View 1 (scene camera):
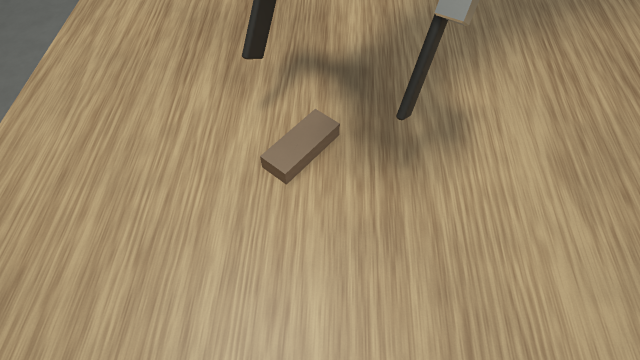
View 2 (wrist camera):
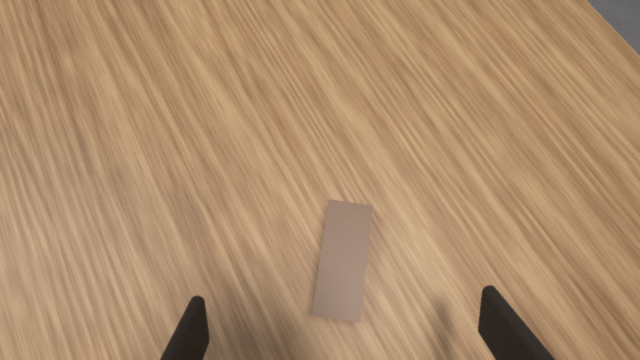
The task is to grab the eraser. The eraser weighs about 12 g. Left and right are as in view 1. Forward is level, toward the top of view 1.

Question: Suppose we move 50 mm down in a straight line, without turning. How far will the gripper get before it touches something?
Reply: About 35 mm
